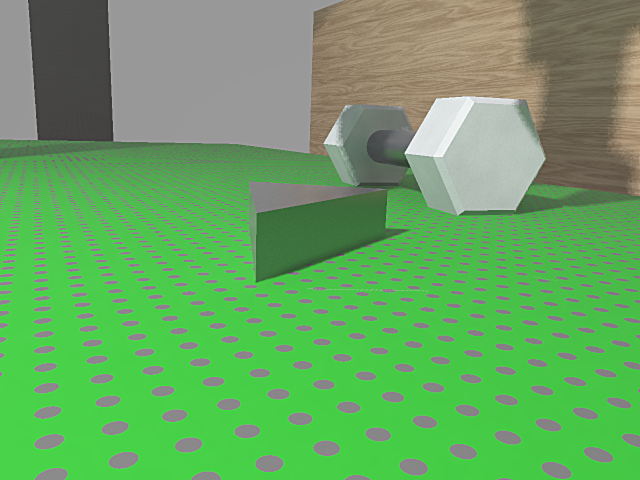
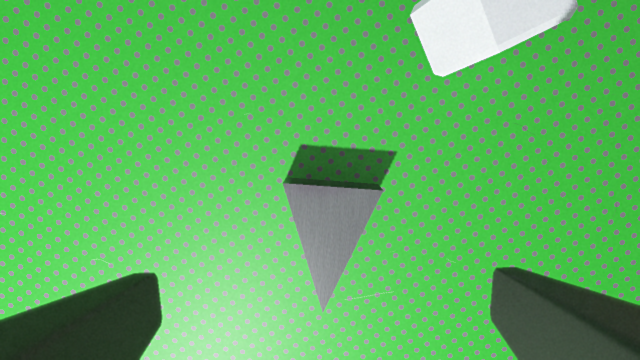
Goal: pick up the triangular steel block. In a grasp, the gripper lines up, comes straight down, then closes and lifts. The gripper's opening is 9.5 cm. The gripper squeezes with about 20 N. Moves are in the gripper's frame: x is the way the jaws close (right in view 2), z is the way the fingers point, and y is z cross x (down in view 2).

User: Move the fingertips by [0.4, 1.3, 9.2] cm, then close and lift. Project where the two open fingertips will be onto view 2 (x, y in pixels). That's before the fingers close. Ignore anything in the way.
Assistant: [246, 233] and [416, 230]

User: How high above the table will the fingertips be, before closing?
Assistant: 2.2 cm

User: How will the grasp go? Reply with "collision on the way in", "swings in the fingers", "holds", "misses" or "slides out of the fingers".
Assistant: misses
